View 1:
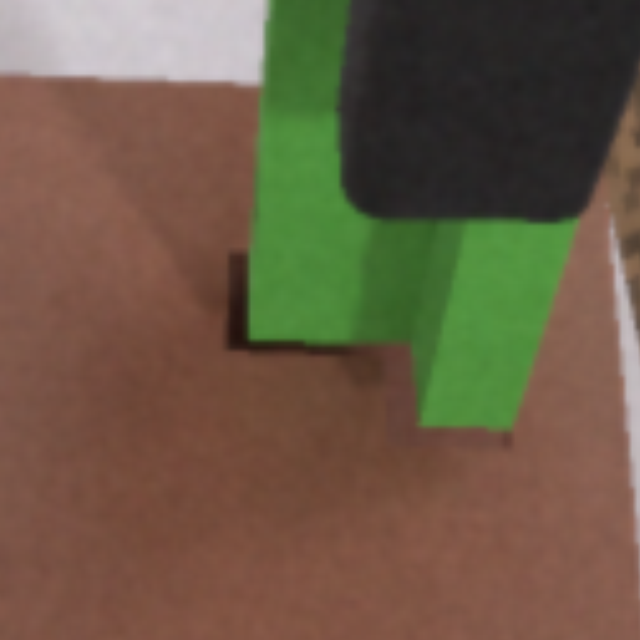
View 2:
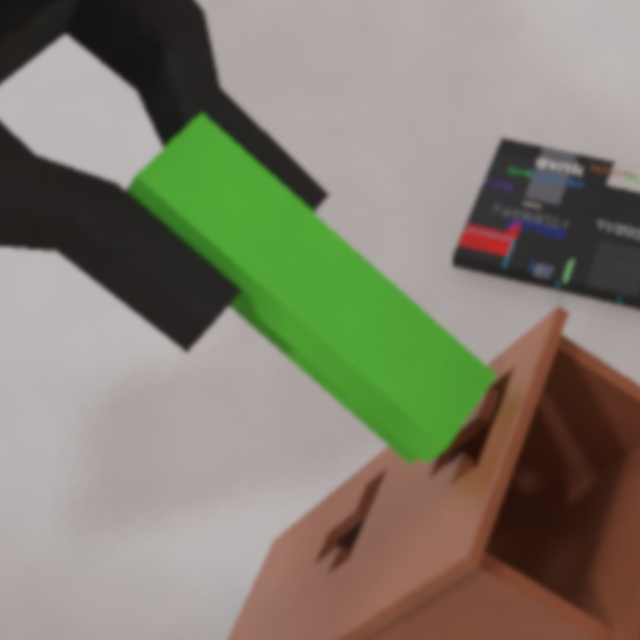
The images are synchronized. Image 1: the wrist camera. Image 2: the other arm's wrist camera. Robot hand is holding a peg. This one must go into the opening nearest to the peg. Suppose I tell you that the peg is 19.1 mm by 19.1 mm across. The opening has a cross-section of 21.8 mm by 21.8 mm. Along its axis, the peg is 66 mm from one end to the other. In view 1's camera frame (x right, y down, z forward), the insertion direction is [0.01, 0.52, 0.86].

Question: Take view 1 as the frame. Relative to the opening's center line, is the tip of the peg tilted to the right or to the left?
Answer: Right

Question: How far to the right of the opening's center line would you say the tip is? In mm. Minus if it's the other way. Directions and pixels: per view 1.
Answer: 0.7

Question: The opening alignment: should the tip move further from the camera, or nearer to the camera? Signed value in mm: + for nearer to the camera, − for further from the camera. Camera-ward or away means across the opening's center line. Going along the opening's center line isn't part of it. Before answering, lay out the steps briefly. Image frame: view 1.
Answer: View 1: tip at [373, 310], opening at [365, 306]
View 2: tip at [444, 433], opening at [465, 437]
Let g be the gap along the axis, d the offset away from view 1's camera, and s the offset to the right in view 1
s ≈ 0.7 mm
In view 1 it looks -0.1 mm out along the axis: 0.34 g + 0.94 d - 0.01 s = -0.1
In view 2 it looks 3.6 mm out along the axis: 0.96 g + 0.09 d - 0.25 s = 3.6
Solving: g = 4.1 mm, d = -1.6 mm
So: -1.6

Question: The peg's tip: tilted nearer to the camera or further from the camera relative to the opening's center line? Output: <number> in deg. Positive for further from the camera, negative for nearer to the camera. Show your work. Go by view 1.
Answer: If it were straight, the peg would be seen about 20° from end-on
It's seen about 31° from end-on
Its rear end leans 31 - 20 = 11° further from the camera, so its tip points nearer to the camera
So: -11
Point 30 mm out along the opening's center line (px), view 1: [405, 150]
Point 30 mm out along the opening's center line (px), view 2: [320, 346]
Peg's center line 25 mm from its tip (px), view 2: [334, 336]
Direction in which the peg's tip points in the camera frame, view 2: [0.75, 0.66, 0.08]
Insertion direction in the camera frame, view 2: [0.82, 0.53, 0.20]
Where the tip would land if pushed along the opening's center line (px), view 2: [463, 445]
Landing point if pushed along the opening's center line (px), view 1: [368, 327]

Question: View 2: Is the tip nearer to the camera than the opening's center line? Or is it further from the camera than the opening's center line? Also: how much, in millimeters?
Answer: 1.2 mm nearer
